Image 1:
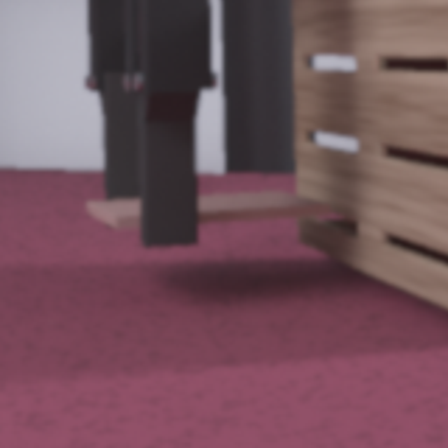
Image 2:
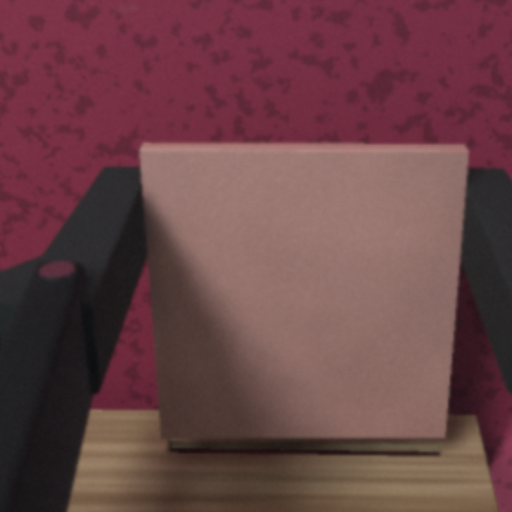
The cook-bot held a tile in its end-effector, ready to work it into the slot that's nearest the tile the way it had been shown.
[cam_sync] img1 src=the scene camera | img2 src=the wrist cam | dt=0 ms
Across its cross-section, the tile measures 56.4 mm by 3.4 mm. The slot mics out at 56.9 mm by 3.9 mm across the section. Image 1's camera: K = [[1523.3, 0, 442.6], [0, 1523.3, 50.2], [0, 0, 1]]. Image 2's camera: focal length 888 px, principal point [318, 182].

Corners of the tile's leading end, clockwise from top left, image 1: [280, 191], [330, 203], [331, 215], [280, 201]
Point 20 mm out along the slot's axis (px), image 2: [305, 366]
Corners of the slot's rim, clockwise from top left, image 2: [171, 438], [439, 442], [442, 454], [168, 450]
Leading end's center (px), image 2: [303, 433]
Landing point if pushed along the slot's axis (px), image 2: [303, 465]

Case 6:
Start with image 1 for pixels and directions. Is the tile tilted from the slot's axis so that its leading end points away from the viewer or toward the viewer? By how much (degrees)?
0 degrees
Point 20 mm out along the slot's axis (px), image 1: [266, 223]
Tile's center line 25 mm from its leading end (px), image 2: [303, 326]

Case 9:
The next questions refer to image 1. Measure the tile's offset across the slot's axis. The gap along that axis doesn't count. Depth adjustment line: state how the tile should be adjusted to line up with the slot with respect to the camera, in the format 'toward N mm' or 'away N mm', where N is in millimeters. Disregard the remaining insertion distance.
away 1 mm

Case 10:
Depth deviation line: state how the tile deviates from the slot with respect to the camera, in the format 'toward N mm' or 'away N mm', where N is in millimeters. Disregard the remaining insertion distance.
toward 1 mm

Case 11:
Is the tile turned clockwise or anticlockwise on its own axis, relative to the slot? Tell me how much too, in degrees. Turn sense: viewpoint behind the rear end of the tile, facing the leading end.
1 degree anticlockwise

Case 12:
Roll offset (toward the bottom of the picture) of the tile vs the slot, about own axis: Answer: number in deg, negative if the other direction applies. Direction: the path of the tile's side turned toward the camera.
-1
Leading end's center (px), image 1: [304, 202]
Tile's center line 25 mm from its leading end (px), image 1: [223, 207]
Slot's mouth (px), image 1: [329, 219]
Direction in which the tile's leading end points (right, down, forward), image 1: [0.93, -0.02, 0.36]
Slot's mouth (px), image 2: [305, 446]
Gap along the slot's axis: 8 mm
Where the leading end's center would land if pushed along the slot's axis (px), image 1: [329, 201]

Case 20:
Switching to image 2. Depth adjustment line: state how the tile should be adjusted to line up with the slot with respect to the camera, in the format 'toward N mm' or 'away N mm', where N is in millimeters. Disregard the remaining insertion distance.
away 6 mm
